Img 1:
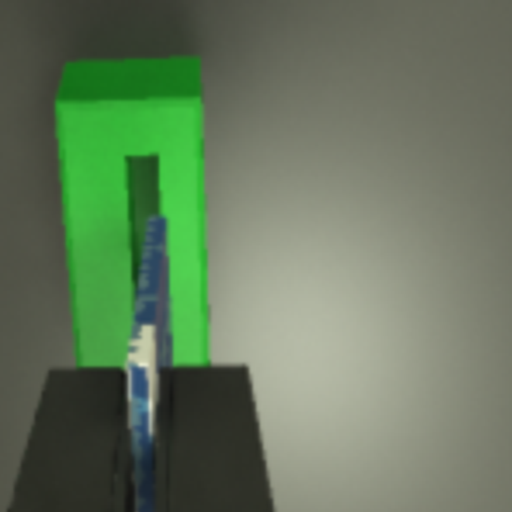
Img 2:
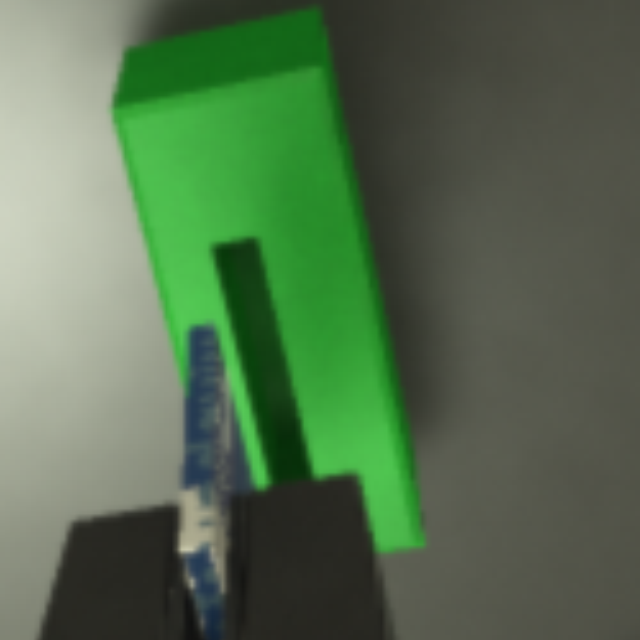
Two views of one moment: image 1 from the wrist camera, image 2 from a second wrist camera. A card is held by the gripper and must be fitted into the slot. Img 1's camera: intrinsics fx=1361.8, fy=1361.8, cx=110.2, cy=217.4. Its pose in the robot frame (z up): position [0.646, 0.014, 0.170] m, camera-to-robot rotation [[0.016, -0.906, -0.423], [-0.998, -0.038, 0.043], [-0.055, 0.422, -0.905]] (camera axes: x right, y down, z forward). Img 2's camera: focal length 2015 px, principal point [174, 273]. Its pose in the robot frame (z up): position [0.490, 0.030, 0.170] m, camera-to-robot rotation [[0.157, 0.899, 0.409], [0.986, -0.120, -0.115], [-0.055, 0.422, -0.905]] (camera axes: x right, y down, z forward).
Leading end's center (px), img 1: [162, 309]
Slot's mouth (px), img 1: [146, 250]
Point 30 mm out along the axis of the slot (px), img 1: [137, 376]
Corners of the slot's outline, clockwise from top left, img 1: [125, 155], [158, 154], [166, 340], [135, 340]
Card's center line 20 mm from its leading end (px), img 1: [151, 403]
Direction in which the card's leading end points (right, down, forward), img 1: [0.09, -0.42, 0.90]
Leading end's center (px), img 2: [235, 457]
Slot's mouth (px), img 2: [266, 376]
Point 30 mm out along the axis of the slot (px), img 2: [261, 572]
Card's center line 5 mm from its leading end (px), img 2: [235, 489]
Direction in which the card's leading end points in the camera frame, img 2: [0.02, -0.41, 0.91]
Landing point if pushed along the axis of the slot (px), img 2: [239, 373]
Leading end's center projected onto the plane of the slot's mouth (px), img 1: [164, 255]
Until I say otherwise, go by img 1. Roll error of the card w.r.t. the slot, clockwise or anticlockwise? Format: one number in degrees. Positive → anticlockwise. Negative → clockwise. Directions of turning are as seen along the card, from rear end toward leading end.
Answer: 0
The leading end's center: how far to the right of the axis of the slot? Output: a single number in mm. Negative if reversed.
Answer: 2.3
